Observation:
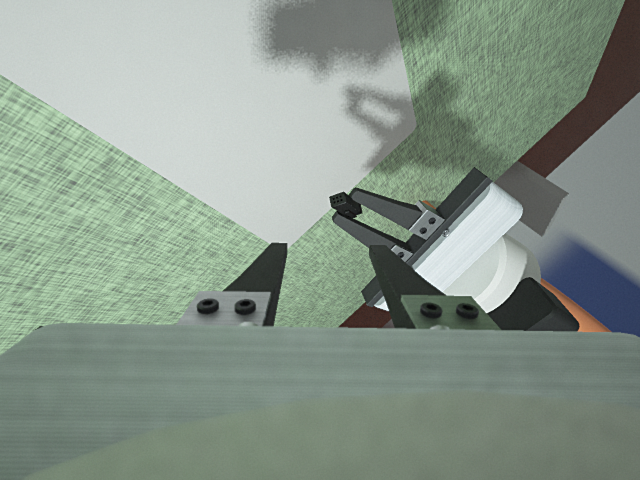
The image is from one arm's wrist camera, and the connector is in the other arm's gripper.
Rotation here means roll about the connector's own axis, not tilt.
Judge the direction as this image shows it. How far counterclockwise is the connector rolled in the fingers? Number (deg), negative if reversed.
-30
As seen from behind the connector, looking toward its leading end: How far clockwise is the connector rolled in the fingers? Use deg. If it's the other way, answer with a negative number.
-30
